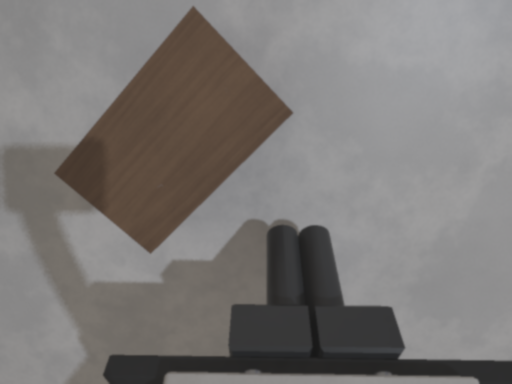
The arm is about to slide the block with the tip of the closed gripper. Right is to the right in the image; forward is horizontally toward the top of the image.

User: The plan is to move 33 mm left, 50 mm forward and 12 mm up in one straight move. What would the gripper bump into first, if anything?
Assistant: The block

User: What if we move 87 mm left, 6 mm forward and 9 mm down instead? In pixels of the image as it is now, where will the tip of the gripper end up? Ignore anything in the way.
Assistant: (102, 217)

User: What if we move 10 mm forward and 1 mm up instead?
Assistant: (298, 217)

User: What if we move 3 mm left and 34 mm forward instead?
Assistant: (292, 160)
